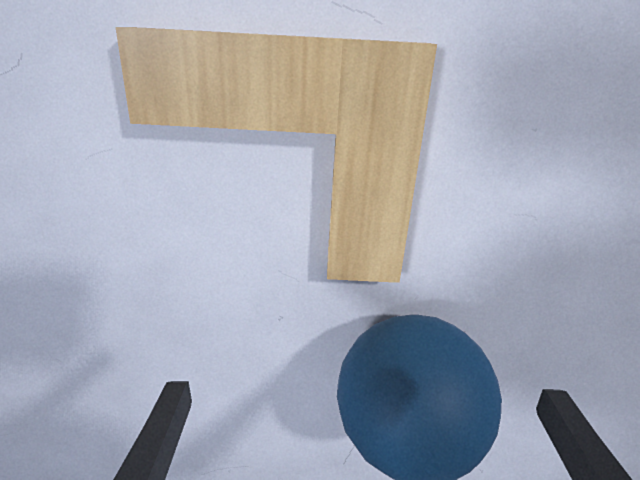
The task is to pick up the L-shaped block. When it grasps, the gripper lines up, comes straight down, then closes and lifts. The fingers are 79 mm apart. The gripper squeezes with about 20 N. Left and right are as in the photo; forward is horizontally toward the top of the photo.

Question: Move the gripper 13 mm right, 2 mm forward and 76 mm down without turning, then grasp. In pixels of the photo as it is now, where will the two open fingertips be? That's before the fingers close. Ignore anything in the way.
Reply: [280, 235] and [484, 239]

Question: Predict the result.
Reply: It's held firmly, and lifts cleanly.

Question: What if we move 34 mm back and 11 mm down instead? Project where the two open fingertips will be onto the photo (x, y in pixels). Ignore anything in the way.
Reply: [217, 448] and [494, 454]

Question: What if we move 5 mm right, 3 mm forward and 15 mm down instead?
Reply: [225, 337] and [535, 344]

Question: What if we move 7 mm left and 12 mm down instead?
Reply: [176, 353] and [488, 360]
